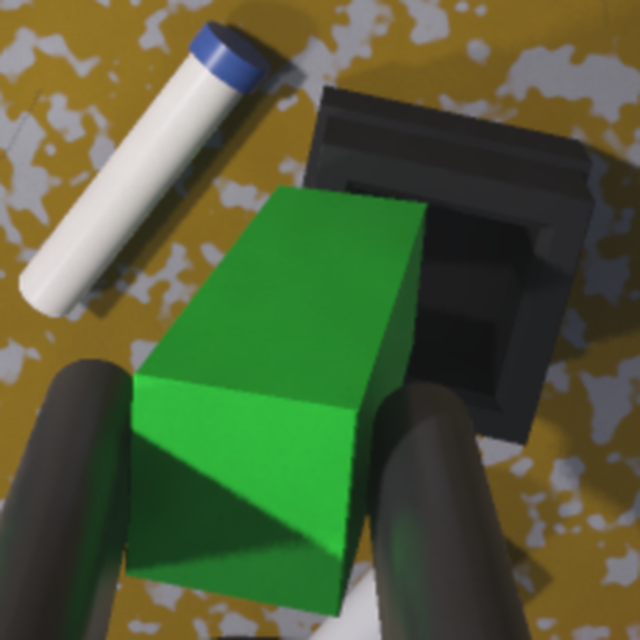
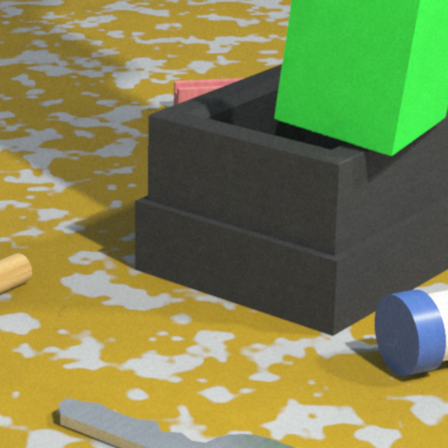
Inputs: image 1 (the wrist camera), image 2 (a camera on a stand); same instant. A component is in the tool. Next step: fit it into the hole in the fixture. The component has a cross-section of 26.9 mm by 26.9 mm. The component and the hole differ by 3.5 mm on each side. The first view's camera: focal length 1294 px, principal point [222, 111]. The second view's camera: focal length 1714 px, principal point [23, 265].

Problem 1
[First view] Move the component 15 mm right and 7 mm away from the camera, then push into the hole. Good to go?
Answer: Not yet. Tilt the component's back end 7° right, pivoting on its leading end. Roll it 8° clockwise, as seen from its back end. Then make that move, and guide it straight in.
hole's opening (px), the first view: [426, 298]
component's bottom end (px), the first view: [345, 264]
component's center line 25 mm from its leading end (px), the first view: [323, 312]
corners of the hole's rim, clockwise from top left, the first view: [355, 192], [541, 233], [495, 401], [317, 360]
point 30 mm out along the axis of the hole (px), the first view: [432, 368]
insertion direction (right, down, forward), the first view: [0.12, -0.24, 0.96]
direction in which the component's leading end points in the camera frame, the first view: [0.24, -0.21, 0.95]
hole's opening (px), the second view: [307, 109]
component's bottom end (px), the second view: [360, 119]
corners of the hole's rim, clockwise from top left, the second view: [198, 112], [288, 77], [416, 105], [328, 145]
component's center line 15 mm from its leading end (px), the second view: [371, 52]
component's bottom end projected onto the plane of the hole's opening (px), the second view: [359, 128]
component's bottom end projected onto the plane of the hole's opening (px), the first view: [346, 260]
